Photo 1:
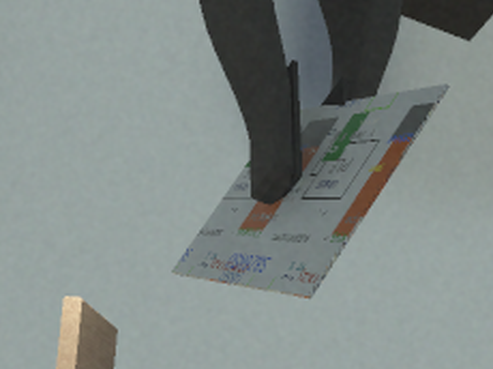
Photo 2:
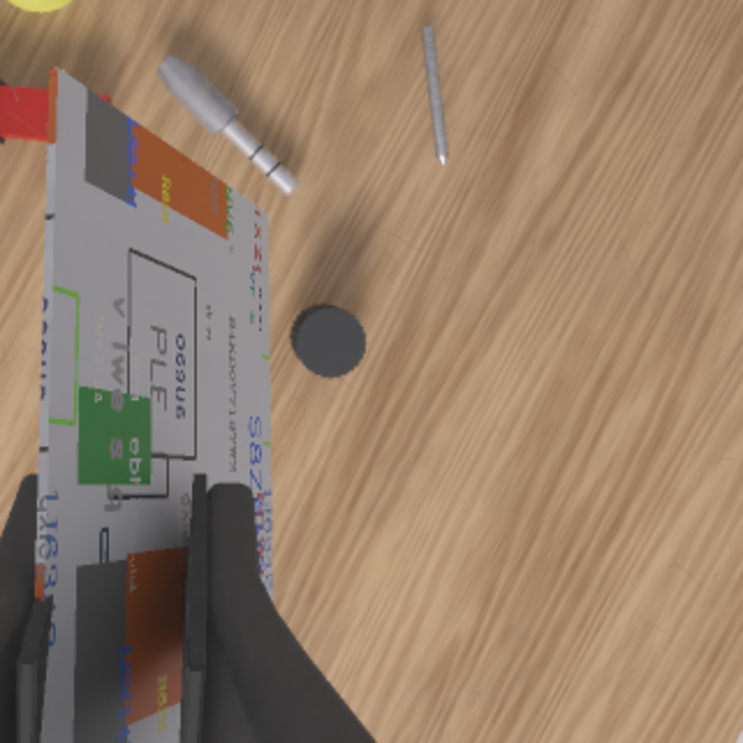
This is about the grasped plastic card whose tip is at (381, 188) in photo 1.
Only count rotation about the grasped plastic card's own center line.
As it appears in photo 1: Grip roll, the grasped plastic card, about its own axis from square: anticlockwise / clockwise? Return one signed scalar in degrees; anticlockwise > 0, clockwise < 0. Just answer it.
-26

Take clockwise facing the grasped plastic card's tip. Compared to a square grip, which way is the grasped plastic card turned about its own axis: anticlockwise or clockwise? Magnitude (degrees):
clockwise, 26°
